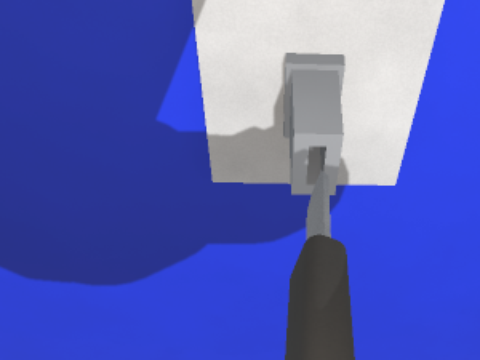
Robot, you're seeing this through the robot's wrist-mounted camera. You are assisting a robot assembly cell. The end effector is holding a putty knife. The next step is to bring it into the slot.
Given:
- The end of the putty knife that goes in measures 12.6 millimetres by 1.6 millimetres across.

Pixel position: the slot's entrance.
(315, 166)

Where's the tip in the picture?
(317, 183)

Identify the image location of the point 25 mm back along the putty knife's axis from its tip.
(317, 221)

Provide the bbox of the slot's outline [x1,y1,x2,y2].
[306, 146, 326, 184]

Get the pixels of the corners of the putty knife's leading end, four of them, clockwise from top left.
(321, 170), (323, 171), (313, 195), (311, 194)

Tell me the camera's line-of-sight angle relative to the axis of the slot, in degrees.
45

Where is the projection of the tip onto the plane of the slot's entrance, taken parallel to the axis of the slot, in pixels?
(314, 138)

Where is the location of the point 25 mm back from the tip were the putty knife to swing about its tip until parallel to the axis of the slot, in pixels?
(321, 251)

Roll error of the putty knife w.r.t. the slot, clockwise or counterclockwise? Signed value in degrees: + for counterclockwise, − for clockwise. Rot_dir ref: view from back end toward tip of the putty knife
-18

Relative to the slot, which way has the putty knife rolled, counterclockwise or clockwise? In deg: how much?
18° clockwise

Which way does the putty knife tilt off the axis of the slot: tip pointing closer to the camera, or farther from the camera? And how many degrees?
24° farther

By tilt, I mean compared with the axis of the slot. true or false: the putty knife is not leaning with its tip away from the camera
false

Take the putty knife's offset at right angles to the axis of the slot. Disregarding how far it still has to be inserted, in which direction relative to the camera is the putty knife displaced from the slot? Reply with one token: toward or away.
toward

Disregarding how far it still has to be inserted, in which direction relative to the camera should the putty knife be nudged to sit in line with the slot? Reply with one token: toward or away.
away

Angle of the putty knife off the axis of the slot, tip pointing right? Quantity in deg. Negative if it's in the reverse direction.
1
